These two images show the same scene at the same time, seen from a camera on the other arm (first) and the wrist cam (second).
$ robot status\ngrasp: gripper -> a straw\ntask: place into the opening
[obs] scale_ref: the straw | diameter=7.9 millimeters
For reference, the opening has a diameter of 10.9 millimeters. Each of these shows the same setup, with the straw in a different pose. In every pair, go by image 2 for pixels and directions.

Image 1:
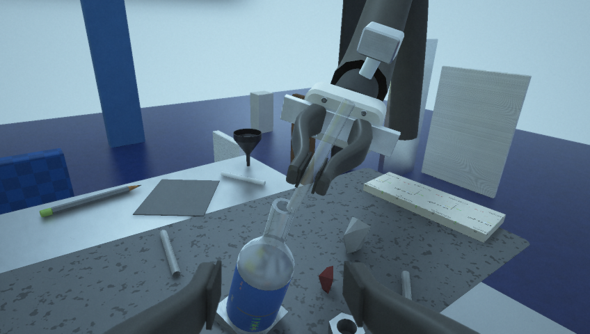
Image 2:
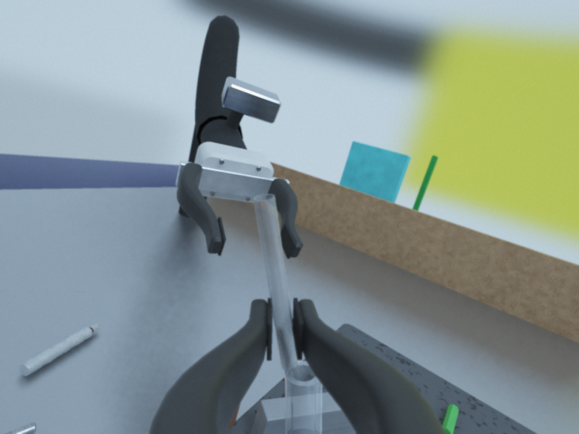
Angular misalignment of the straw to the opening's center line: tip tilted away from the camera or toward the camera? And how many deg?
Away, 11°

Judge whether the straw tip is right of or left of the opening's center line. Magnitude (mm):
Left, 6.1 mm

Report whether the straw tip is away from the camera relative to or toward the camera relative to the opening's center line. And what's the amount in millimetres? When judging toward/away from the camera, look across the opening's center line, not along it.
Away, 2.5 mm
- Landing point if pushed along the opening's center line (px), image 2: [290, 369]
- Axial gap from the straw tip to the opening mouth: 2.2 mm

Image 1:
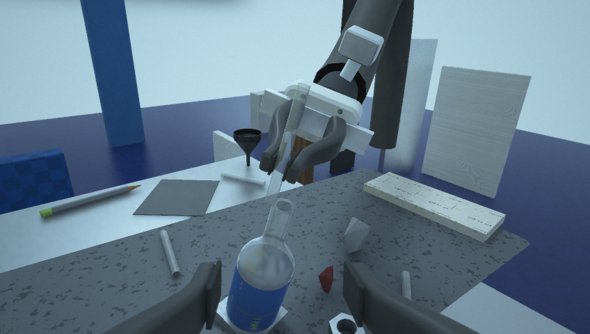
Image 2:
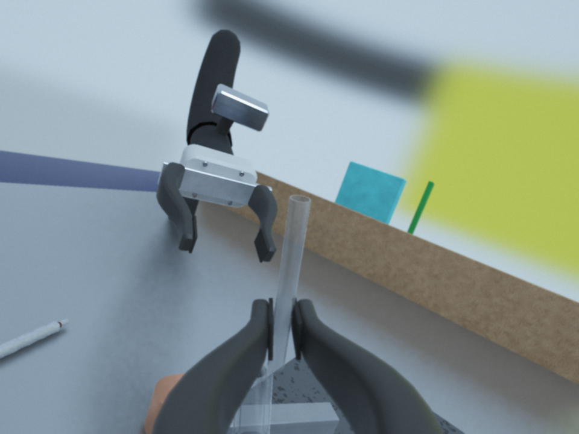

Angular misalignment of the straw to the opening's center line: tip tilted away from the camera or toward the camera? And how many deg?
Away, 15°

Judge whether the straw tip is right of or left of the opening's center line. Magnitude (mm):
Right, 9.4 mm

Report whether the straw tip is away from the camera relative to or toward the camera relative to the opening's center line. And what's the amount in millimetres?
Away, 3.2 mm
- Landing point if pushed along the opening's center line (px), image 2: [275, 366]
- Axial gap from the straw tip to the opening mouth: 1.2 mm

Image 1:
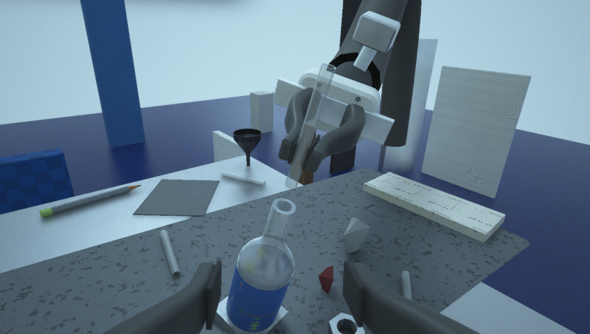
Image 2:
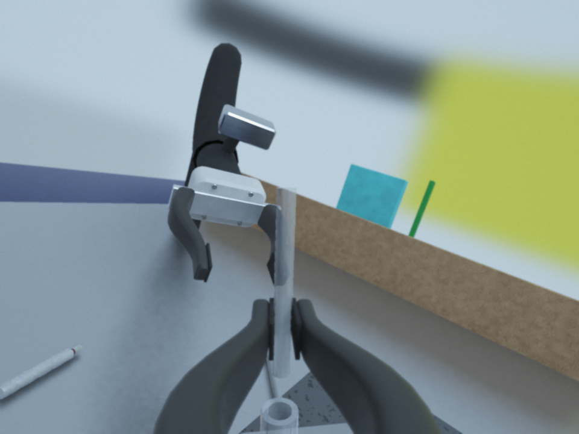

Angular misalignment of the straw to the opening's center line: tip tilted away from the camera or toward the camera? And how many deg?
0°

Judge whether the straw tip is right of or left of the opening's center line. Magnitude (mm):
0.0 mm

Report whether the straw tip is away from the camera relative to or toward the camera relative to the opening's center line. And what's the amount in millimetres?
0.0 mm
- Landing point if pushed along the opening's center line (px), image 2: [279, 410]
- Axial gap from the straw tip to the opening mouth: 17.8 mm

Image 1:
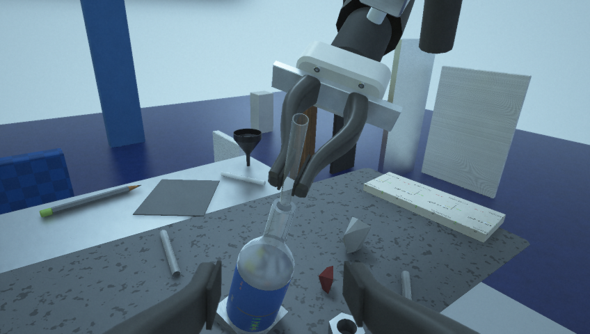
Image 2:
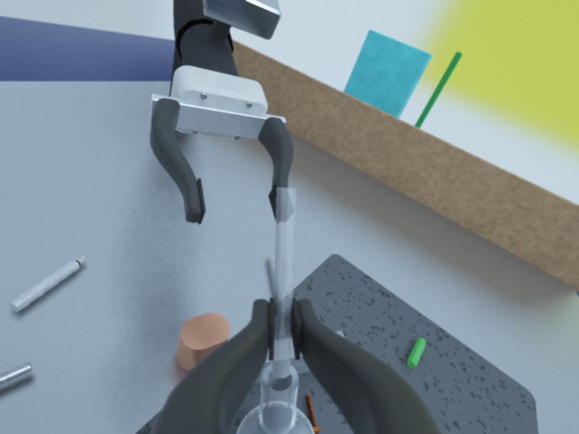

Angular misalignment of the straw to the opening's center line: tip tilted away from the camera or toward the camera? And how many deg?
Toward, 23°

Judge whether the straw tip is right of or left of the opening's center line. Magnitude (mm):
Right, 0.2 mm

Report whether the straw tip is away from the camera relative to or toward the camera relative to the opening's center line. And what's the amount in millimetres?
0.0 mm
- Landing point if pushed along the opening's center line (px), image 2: [280, 378]
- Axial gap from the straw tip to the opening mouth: 4.4 mm

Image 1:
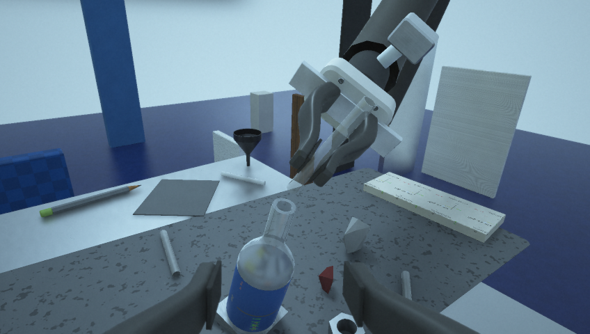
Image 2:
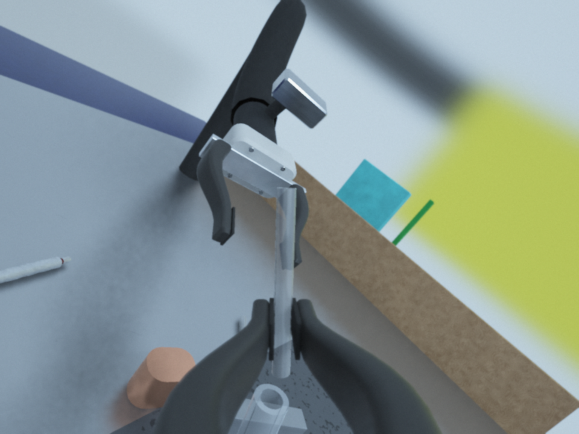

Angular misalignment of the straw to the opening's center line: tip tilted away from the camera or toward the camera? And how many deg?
Toward, 1°

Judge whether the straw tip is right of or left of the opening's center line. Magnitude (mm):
Left, 0.8 mm

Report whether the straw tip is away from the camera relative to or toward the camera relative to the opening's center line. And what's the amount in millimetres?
Toward, 1.5 mm
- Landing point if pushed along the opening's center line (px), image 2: [269, 400]
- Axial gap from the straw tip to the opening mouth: 14.9 mm

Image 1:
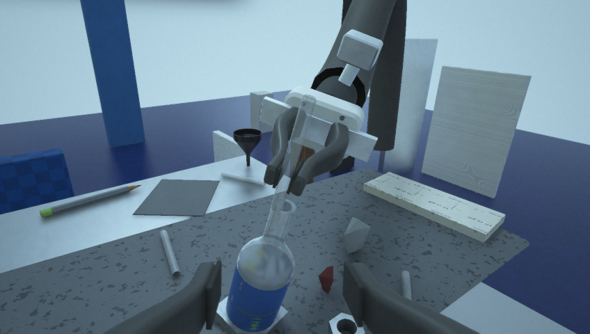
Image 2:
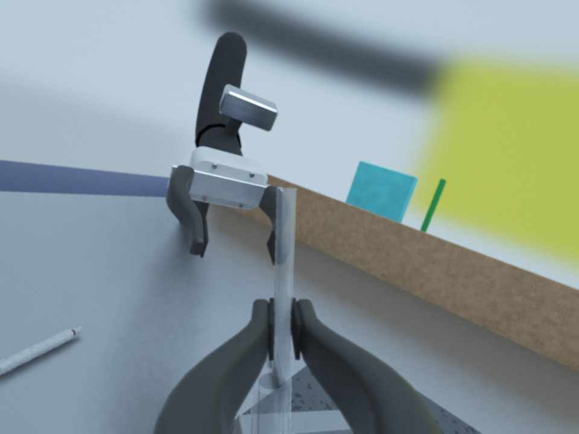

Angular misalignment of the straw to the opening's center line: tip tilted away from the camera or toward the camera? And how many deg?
0°

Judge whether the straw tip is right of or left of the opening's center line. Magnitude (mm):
Right, 3.7 mm

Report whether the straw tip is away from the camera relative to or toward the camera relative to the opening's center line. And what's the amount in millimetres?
Away, 5.2 mm
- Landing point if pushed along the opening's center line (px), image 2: [280, 372]
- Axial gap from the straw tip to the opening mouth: 0.1 mm
